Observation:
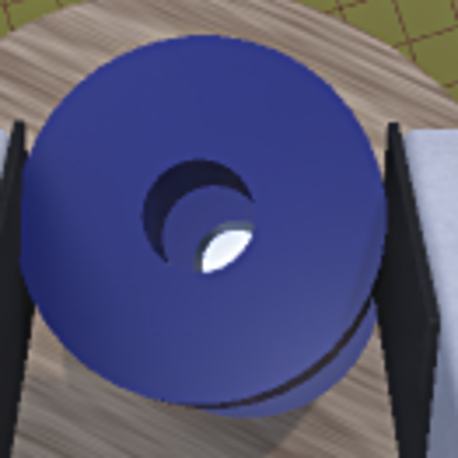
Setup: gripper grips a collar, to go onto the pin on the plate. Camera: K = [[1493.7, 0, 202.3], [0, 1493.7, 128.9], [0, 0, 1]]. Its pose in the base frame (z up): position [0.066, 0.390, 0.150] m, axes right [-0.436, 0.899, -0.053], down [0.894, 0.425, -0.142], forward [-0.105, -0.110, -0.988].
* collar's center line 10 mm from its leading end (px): (204, 223)
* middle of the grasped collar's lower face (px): (213, 236)
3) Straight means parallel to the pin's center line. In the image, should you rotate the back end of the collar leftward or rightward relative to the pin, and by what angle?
Rightward, 3°
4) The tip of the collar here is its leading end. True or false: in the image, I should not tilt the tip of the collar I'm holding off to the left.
False
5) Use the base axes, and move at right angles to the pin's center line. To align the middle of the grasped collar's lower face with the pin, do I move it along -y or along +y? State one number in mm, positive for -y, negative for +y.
-3.7
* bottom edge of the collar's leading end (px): (212, 408)
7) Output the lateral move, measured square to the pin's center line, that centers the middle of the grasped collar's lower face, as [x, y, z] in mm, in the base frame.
[1.6, 3.7, 0.0]
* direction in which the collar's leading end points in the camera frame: [0.11, 0.21, 0.97]
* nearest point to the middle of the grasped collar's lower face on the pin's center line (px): (236, 263)
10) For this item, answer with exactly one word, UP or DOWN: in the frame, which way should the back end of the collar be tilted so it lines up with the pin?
DOWN
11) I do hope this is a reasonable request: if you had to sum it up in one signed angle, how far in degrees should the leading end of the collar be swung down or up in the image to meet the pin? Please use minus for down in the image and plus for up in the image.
+4°
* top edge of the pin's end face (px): (237, 230)
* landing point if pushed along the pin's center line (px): (214, 238)
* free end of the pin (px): (237, 264)
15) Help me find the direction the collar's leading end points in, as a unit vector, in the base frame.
[0.04, 0.08, -1.00]
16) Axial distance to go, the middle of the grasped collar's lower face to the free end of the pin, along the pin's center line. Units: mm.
Unclear from nearly end-on: about 0 to 7 mm. A side view would help.
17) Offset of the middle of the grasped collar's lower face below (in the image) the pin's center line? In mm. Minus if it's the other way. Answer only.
-3.1
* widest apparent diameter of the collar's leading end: 339 px
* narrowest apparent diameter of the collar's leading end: 332 px
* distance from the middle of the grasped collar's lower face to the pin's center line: 4.0 mm
